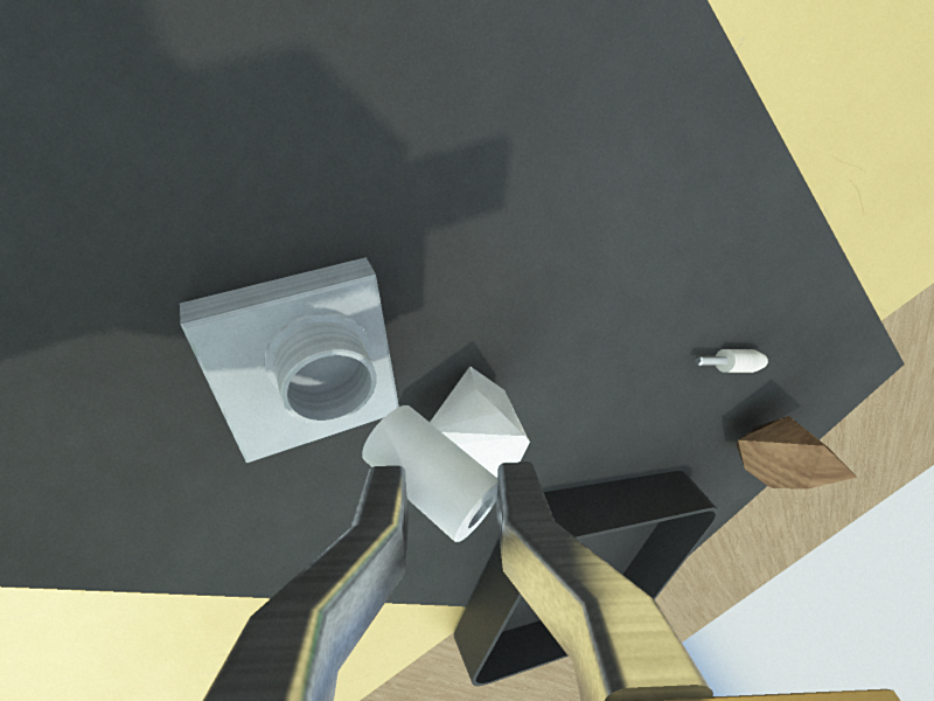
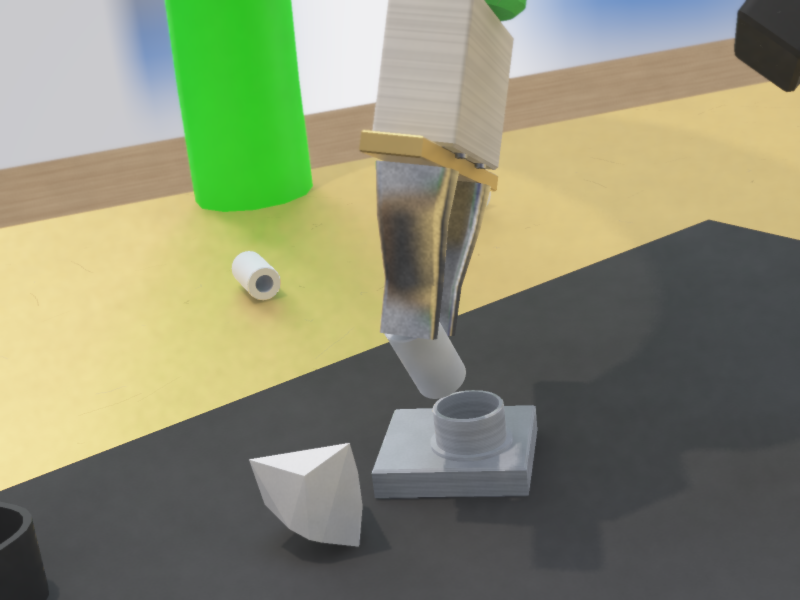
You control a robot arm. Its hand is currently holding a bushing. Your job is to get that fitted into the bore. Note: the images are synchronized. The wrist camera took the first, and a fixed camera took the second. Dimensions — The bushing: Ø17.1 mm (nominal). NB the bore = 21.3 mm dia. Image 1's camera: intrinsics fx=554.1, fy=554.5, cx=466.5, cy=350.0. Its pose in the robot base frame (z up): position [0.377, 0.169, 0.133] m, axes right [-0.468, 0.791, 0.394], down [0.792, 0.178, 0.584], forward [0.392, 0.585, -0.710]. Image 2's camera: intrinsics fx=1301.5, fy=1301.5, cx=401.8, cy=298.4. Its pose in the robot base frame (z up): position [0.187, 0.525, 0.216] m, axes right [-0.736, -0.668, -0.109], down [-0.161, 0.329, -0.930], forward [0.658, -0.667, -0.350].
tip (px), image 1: [388, 433]
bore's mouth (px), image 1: [330, 389]
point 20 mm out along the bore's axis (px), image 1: [349, 444]
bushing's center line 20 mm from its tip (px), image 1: [448, 484]
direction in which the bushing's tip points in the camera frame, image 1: [-0.76, -0.55, 0.36]
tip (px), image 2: [441, 377]
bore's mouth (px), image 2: [467, 405]
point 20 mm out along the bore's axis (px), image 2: [462, 351]
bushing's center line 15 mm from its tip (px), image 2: [425, 350]
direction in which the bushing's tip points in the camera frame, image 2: [0.37, 0.64, 0.67]
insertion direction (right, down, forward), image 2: [0.11, 0.93, 0.35]
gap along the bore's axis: 14.9 mm
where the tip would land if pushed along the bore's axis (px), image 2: [446, 418]
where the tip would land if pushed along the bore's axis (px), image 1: [371, 394]
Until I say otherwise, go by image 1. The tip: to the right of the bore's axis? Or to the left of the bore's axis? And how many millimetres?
9.2 mm right
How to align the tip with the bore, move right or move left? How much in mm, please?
9.2 mm left
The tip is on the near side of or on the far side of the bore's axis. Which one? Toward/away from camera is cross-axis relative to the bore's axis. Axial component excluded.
far side
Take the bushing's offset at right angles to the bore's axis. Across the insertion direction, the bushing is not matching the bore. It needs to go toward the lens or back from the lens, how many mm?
Toward the lens, 7.2 mm.
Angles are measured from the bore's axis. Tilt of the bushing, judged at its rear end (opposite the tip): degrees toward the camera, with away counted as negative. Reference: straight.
-16°
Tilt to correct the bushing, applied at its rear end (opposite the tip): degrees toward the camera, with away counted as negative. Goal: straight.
16°
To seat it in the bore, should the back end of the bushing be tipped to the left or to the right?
left
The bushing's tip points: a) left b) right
a
